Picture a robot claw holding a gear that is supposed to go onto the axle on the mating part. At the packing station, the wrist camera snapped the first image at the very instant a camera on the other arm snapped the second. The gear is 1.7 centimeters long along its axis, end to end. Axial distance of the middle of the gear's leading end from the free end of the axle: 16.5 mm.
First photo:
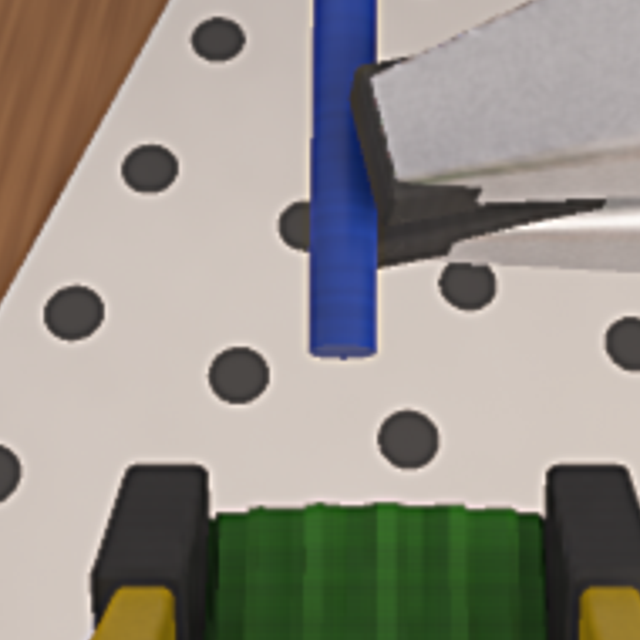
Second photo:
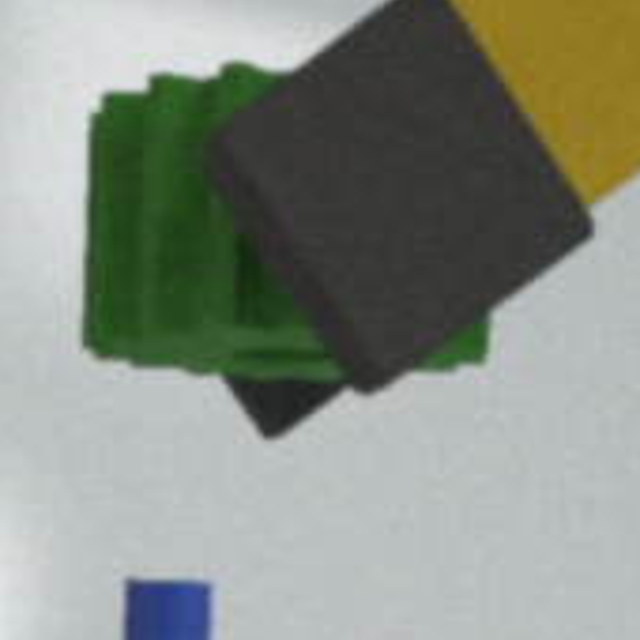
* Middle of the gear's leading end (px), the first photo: [377, 518]
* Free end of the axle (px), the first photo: [342, 352]
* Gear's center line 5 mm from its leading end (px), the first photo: [377, 576]
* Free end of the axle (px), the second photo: [169, 579]
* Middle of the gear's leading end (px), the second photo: [282, 356]
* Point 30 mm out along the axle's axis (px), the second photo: [183, 172]
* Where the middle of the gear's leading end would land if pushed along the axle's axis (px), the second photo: [273, 583]
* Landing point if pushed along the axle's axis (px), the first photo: [377, 335]
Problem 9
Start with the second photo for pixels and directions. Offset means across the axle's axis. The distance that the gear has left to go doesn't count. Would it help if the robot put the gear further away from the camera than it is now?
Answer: Yes
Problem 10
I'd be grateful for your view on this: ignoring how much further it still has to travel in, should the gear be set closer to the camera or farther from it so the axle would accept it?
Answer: farther
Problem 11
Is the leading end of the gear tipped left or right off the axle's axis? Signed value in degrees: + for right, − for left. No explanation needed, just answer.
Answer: 0
